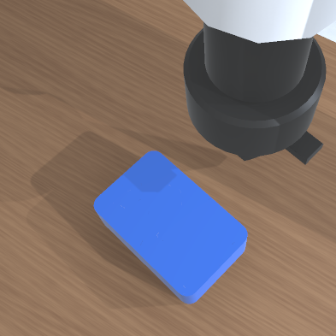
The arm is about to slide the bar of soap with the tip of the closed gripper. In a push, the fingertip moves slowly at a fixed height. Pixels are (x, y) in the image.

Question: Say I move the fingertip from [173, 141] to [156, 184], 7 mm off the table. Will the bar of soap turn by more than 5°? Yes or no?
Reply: Yes
